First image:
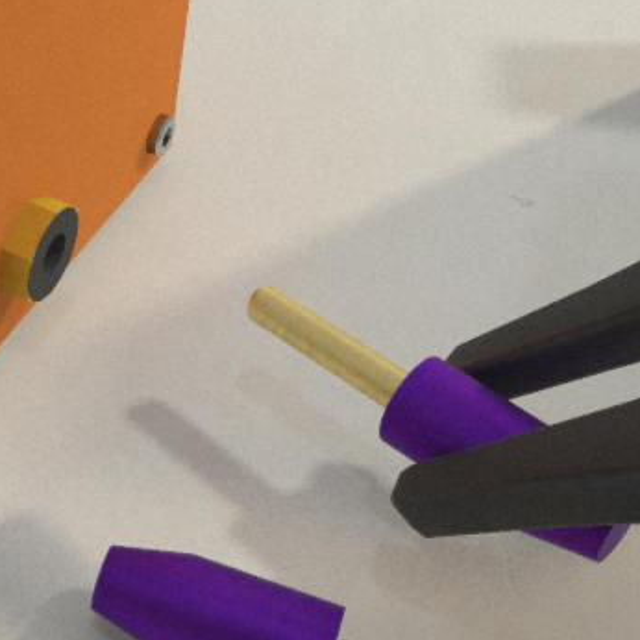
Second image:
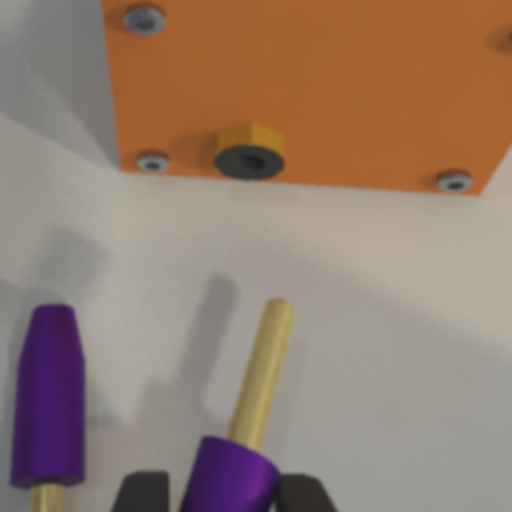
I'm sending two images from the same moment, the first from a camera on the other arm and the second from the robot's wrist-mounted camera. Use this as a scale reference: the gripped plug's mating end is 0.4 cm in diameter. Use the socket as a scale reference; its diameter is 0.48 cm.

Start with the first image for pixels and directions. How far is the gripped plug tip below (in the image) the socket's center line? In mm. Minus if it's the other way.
-3.5

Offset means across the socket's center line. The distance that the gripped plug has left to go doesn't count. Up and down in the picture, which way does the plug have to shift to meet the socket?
Down

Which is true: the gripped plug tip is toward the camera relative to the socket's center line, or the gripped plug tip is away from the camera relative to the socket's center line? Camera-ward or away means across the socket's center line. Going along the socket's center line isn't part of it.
away

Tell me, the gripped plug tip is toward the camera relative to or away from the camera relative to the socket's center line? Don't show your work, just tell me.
away

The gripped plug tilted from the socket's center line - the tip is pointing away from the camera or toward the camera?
away

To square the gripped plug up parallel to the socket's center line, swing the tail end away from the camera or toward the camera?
away

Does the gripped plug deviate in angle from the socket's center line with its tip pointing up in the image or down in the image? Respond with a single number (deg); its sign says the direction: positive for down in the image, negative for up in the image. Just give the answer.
-10

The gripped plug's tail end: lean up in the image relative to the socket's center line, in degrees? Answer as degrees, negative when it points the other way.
-10

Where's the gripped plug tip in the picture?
(256, 299)

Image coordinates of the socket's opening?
(53, 254)

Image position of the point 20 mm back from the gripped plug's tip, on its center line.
(429, 411)

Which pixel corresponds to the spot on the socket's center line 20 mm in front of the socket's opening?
(233, 328)

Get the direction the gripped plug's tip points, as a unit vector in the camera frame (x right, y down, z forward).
[-0.66, -0.46, 0.60]

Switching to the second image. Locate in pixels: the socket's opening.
(249, 163)

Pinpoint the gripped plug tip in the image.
(281, 303)

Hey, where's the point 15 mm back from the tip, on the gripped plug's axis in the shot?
(247, 427)

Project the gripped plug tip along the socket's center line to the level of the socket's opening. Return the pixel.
(277, 162)

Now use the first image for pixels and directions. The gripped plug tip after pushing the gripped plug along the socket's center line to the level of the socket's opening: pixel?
(73, 225)
